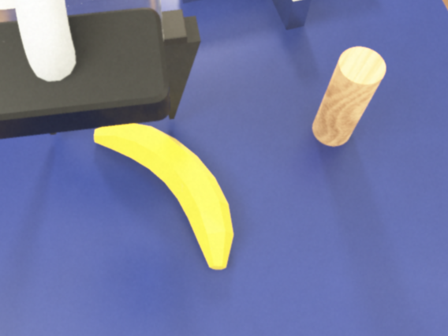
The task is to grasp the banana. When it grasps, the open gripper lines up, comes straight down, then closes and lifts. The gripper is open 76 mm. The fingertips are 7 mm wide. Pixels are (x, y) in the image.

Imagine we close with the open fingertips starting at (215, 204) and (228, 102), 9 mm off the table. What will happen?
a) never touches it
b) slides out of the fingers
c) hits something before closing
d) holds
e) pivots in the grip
c
